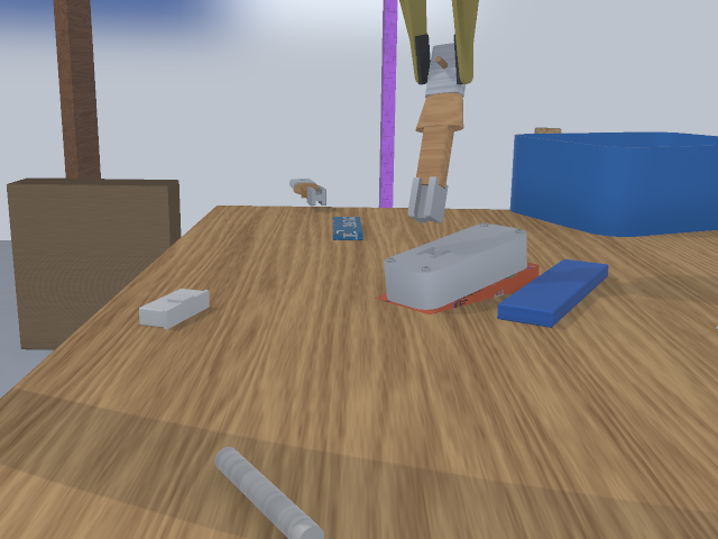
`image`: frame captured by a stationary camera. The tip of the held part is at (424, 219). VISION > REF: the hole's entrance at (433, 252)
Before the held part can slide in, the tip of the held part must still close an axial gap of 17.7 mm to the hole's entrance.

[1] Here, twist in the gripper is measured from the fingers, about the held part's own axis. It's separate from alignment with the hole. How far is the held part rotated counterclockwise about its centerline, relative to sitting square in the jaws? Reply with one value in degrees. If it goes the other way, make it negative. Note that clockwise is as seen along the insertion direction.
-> +5

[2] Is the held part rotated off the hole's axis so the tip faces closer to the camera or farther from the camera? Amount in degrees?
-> closer, 31°

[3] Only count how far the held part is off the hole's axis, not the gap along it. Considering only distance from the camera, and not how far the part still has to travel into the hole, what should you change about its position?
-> Move it closer to the camera

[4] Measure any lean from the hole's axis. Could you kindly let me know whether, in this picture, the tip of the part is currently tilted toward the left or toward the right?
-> The tip is tilted toward the left.

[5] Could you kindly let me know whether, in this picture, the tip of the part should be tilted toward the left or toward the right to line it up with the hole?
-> The tip should be tilted toward the right.

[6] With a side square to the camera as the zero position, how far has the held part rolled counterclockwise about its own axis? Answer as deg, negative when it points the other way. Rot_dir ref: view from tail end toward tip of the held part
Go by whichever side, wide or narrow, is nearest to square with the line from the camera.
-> -31
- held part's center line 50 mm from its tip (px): (438, 133)
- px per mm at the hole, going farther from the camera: 0.6
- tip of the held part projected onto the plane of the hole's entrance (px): (426, 250)
